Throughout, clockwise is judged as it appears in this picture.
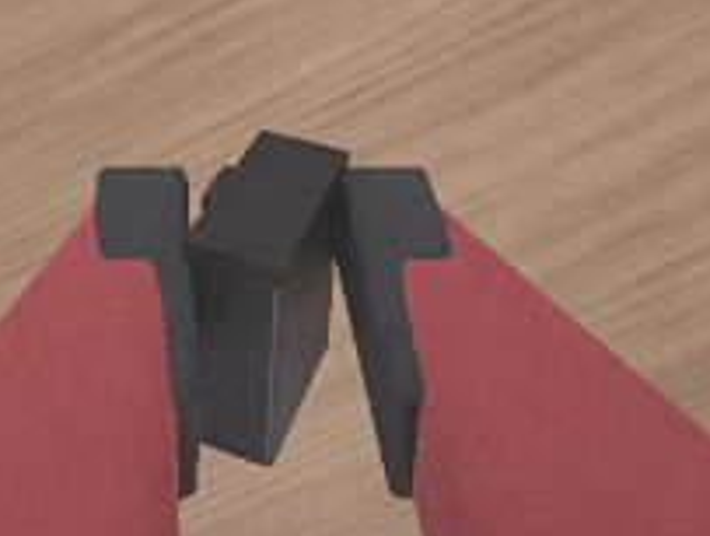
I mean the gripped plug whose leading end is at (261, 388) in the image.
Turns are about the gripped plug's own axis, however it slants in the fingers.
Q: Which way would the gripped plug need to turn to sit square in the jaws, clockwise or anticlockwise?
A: Anticlockwise
